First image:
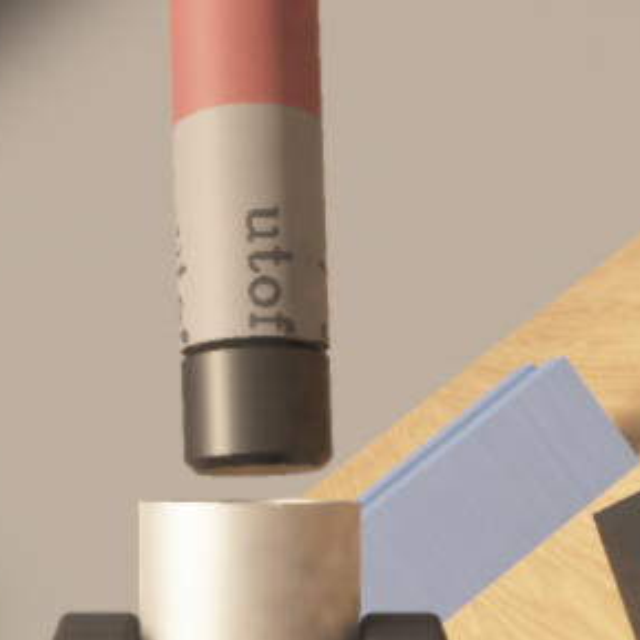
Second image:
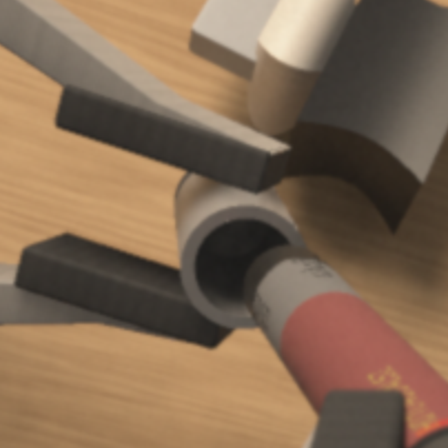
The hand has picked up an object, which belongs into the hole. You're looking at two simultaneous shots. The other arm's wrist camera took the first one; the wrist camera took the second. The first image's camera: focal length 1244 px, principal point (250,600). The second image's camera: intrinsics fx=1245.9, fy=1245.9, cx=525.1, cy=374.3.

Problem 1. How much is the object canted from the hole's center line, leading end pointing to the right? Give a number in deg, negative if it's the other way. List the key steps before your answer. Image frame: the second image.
Leading end at (287,288)
50 mm back along its center line: (371,389)
If it were straight, that would be at (333,394)
The difference has a component of 38.4 px to the right
At about 8.83 px/mm, that's 38.4 / 8.83 = 4.3 mm
Its rear end leans asin(4.3 / 50) = 5° that way, so its leading end points to the left
Final answer: -5

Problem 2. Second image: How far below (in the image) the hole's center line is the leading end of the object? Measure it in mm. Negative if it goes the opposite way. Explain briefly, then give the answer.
Leading end at (287,288), hole at (246,268)
Gap along the axis ≈ 2.6 mm
Pushed straight in, it lands at (285,284)
Its miss has a component of 18.5 px toward the bottom of the picture
Scale that way ≈ 6.49 px/mm
Offset = 18.5 / 6.49 = 2.9 mm
Final answer: 2.9
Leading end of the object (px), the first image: (259,471)
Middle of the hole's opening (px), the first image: (250,501)
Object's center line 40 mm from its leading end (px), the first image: (244,24)
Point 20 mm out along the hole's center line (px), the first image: (250,262)
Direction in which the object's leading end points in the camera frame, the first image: [0.03, 1.00, 0.02]
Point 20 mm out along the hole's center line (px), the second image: (257,301)
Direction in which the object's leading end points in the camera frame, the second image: [-0.36, -0.29, 0.89]
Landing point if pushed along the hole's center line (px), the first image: (259,499)

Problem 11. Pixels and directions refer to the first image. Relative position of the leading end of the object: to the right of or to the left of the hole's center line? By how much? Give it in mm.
Right, 0.8 mm
